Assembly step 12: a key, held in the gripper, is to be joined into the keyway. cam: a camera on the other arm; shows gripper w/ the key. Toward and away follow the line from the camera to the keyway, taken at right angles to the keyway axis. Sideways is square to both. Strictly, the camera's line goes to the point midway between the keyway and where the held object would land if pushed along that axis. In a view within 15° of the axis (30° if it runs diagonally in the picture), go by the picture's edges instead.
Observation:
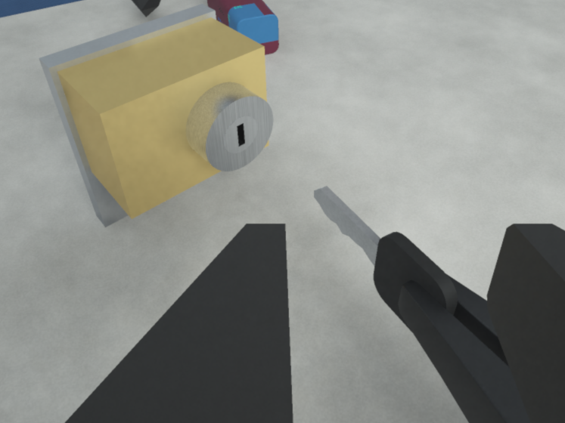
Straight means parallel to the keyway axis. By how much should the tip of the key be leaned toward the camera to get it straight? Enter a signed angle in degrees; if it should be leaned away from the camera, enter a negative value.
7°

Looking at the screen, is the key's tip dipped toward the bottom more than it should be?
No

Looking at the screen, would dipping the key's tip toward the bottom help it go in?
Yes

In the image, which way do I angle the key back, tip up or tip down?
Tip down
